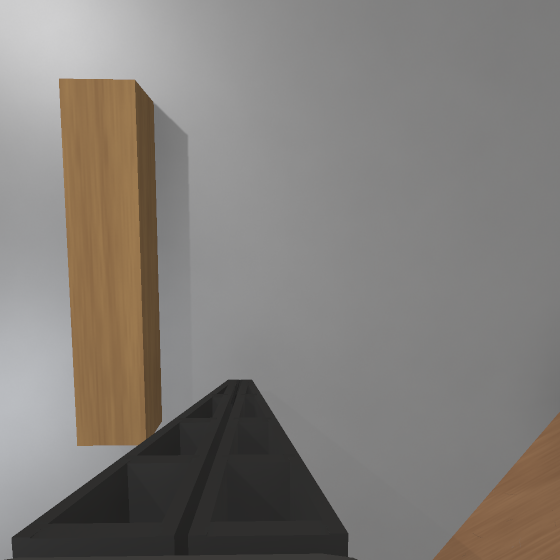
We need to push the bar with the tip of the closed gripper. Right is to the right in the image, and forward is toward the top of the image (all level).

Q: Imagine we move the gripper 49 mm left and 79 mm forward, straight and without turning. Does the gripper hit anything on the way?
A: Yes

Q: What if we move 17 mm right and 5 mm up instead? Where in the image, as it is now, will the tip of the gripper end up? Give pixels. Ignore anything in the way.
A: [274, 390]

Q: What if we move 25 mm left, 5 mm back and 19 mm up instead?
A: [180, 415]

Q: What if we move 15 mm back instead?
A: [240, 414]
